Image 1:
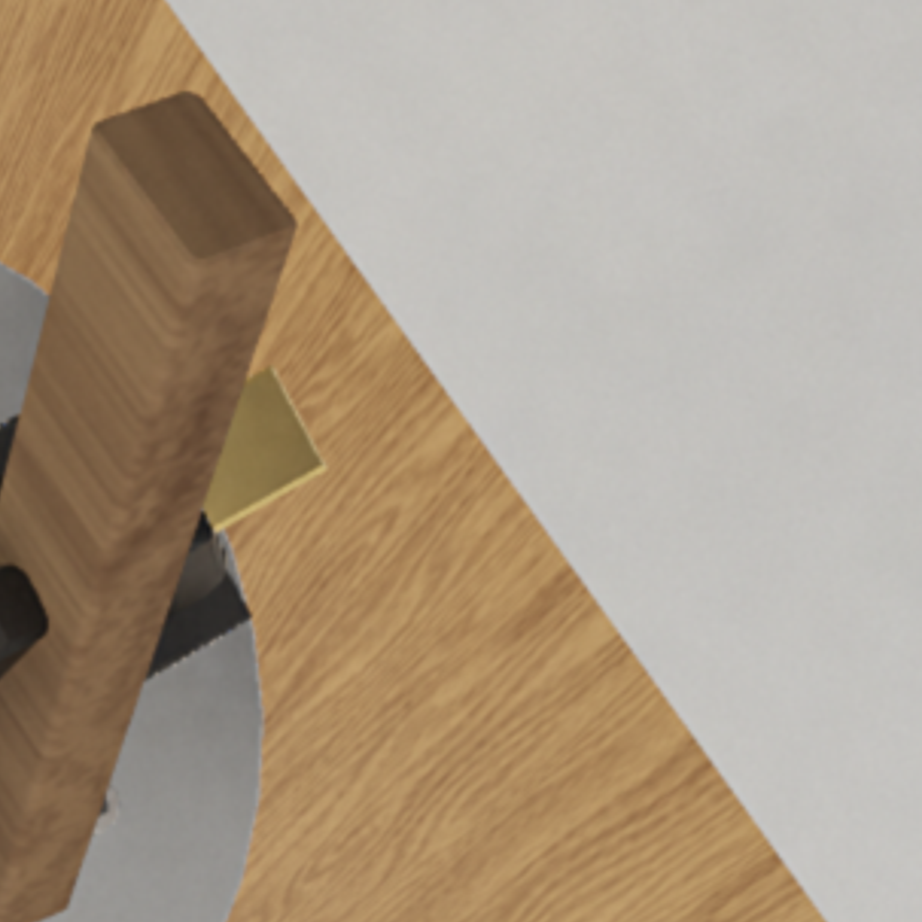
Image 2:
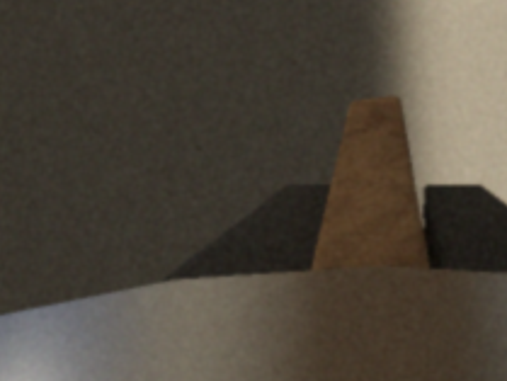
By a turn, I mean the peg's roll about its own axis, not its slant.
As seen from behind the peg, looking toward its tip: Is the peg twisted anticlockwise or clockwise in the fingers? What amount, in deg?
Anticlockwise, 8 degrees

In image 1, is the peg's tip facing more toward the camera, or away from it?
Toward
